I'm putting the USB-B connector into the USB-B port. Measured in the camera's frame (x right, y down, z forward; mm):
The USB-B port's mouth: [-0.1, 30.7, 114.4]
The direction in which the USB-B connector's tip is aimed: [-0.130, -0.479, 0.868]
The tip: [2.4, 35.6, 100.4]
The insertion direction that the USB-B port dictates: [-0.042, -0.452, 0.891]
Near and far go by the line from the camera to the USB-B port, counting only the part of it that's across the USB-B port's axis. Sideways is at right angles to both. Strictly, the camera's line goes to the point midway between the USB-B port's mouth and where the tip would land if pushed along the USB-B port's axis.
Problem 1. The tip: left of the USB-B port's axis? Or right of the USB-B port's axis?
right
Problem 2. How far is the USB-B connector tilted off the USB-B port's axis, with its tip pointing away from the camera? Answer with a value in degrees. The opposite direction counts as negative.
-2.3
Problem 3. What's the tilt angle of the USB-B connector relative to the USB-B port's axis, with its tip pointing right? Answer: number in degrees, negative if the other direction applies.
-4.9
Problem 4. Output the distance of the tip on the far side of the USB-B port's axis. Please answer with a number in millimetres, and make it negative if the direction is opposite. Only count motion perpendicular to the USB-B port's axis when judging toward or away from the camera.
-1.8
